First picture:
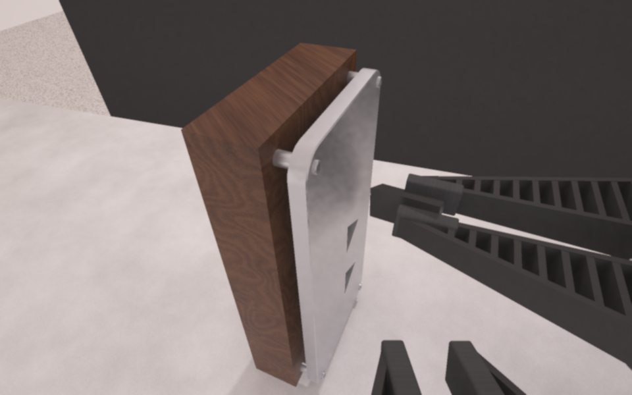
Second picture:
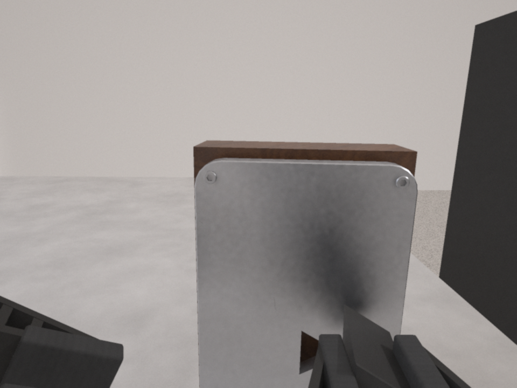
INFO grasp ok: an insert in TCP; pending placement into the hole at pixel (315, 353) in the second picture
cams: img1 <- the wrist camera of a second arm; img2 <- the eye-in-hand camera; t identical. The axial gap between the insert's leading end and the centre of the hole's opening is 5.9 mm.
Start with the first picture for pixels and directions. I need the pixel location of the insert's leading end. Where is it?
(373, 195)
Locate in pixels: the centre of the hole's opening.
(351, 233)
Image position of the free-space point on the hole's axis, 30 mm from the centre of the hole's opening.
(415, 252)
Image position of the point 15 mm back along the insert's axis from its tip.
(405, 204)
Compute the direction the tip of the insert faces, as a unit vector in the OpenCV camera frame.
[-0.87, -0.27, 0.41]
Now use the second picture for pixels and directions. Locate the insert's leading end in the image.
(358, 328)
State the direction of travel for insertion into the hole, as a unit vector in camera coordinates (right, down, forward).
[0.06, -0.23, 0.97]
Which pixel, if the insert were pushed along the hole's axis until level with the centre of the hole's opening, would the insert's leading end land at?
(354, 318)
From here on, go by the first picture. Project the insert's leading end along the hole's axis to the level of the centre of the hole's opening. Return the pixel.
(361, 192)
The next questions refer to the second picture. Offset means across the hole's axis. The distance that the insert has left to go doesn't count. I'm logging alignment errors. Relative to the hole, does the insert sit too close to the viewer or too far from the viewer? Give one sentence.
It sits too close to the viewer.
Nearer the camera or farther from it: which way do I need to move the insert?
Farther from it.
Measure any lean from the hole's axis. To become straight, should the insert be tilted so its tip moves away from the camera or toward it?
It should be tilted so its tip moves toward the camera.
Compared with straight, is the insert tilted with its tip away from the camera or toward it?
It's tilted with its tip away from the camera.
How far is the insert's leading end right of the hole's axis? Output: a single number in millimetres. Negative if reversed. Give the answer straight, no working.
16.5
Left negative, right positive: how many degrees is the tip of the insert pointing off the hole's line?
4°
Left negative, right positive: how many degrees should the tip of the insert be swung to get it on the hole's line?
-4°
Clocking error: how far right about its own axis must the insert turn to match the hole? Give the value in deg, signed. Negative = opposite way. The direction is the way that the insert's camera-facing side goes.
1
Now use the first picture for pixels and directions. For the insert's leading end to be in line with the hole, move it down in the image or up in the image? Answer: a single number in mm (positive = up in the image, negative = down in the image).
-19.7
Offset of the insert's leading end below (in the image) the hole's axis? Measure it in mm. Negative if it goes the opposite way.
-19.7
